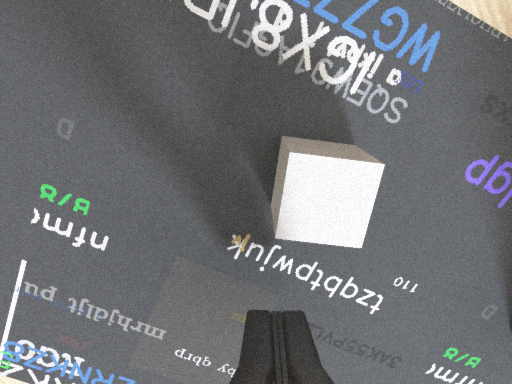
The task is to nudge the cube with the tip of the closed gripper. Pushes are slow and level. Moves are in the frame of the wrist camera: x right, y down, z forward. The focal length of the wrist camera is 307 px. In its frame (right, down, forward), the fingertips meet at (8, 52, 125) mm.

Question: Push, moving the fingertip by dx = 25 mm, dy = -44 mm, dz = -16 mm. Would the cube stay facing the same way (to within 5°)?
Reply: No

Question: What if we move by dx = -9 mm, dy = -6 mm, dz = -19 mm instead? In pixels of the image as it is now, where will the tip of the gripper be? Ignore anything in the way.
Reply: (252, 325)
